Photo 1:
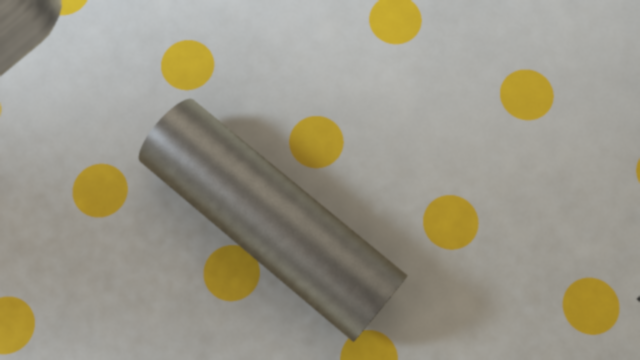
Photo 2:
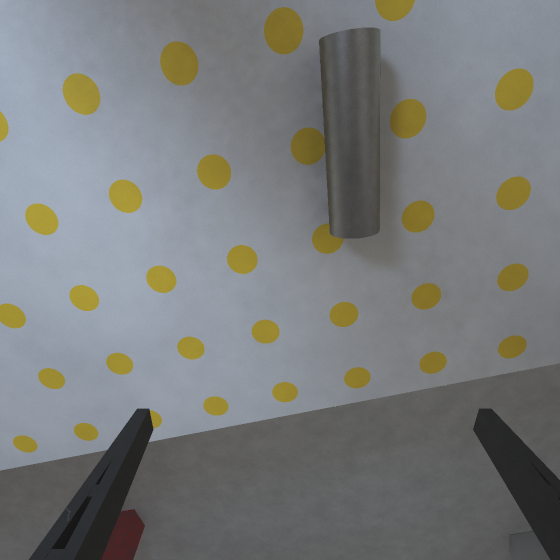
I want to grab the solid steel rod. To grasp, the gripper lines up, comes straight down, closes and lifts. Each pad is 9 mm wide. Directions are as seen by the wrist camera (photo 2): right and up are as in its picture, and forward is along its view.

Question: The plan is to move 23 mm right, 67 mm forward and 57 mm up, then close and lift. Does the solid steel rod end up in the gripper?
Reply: No.

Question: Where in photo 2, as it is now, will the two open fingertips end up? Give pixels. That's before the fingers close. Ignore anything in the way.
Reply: (242, 261) and (449, 260)

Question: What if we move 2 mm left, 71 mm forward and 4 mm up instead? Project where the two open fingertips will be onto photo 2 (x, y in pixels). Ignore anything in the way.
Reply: (196, 360) and (398, 359)

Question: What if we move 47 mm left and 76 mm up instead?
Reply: (13, 195) and (336, 193)

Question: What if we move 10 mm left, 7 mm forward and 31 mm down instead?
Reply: (131, 497) and (436, 498)

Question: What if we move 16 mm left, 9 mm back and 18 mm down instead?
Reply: (90, 486) and (440, 487)

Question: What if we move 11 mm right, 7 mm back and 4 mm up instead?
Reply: (177, 414) and (523, 414)

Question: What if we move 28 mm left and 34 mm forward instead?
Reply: (115, 387) and (365, 387)

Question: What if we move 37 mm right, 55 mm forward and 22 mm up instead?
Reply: (266, 330) and (487, 330)
